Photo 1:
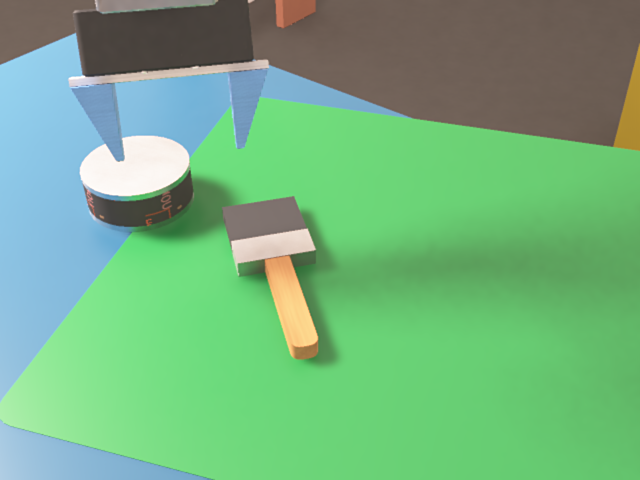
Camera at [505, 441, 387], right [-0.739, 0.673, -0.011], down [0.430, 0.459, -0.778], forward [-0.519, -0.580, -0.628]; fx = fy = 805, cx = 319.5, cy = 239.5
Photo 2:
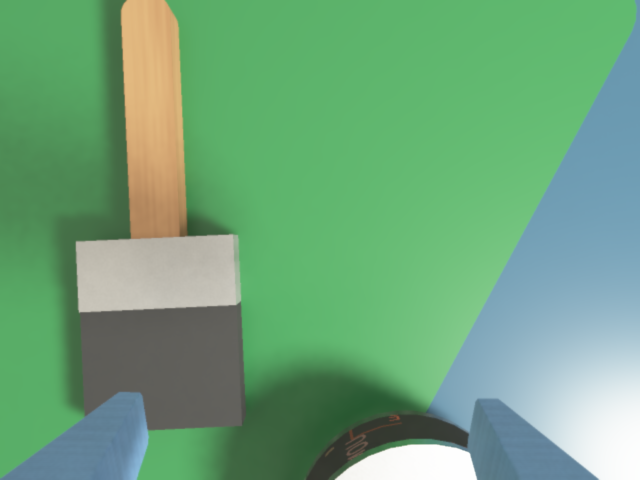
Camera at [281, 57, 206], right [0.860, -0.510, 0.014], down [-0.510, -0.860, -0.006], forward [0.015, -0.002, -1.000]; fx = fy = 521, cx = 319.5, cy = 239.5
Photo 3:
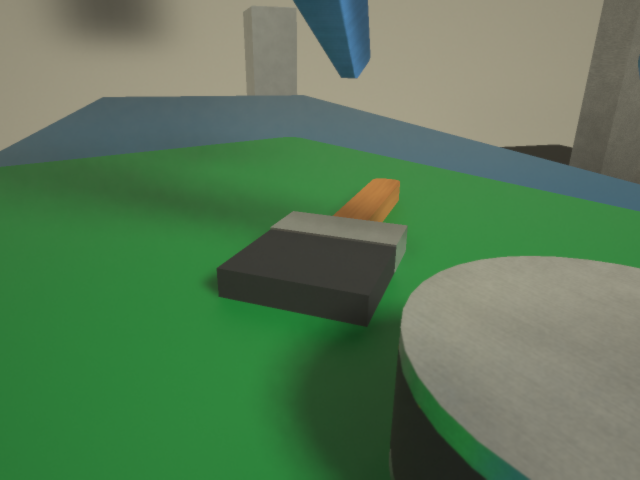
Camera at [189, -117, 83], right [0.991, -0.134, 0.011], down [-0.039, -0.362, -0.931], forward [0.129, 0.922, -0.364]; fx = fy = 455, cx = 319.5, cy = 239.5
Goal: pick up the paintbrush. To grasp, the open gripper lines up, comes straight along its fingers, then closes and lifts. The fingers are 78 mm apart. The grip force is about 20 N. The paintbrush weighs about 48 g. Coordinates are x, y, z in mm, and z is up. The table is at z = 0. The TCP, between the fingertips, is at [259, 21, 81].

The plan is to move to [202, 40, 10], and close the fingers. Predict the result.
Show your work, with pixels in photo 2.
Open fingertips: [50, 388] and [259, 391]
Their height above the table: 10 mm
Way in: clear.
The fingers overlap it by 6 mm from their tips.
Width at the pads: 58 mm
Once gripped, the pads press on it head-on.
Weight: about 48 g
Center of mass: [160, 259]
The pads can hold that.
Answer: It's held firmly, and lifts cleanly.

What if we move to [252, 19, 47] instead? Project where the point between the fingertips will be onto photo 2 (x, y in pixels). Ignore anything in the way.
[295, 401]
